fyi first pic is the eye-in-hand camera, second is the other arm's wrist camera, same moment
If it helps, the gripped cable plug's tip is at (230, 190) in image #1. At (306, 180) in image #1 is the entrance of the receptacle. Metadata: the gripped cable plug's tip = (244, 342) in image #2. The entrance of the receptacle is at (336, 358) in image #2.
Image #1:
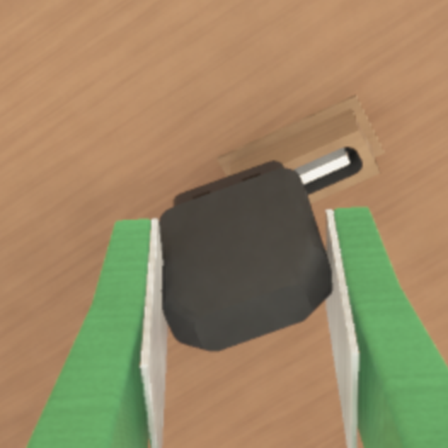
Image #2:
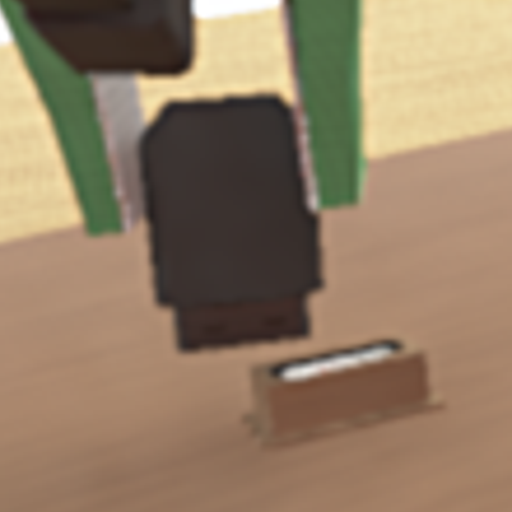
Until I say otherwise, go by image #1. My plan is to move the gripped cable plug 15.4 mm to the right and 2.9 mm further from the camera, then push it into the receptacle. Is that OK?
No. Tilt the gripped cable plug's rear end 3 degrees to the left and 4 degrees further from the camera, pivoting on its tip. Roll it 7 degrees anticlockwise, as seen from its rear end. Then make that move, and push it straight in.
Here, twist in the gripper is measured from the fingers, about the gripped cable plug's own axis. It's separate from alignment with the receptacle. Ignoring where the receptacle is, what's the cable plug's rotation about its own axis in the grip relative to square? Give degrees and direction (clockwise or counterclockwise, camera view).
16° counterclockwise
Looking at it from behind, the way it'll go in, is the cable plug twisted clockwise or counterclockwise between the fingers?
counterclockwise
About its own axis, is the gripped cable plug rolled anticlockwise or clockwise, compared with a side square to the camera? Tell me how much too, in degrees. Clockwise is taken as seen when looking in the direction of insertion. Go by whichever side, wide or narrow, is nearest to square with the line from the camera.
anticlockwise, 10 degrees
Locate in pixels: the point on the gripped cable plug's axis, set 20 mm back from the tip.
(240, 245)
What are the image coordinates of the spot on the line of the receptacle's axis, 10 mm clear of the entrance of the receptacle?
(312, 208)
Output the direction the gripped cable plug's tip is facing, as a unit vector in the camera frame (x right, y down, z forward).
[-0.11, -0.35, 0.93]
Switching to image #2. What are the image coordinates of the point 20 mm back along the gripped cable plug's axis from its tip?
(233, 226)
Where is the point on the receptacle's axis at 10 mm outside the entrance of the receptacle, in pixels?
(329, 302)
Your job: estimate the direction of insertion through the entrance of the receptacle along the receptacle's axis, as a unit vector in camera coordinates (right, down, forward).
[0.10, 0.94, 0.34]
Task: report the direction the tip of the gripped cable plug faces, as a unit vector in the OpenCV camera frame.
[0.06, 0.96, 0.28]
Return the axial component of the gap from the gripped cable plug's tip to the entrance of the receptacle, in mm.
3.7 mm
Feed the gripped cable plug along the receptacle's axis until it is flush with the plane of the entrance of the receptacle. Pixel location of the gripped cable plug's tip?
(247, 362)
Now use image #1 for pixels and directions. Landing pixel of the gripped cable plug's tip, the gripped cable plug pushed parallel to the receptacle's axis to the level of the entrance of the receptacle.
(229, 179)
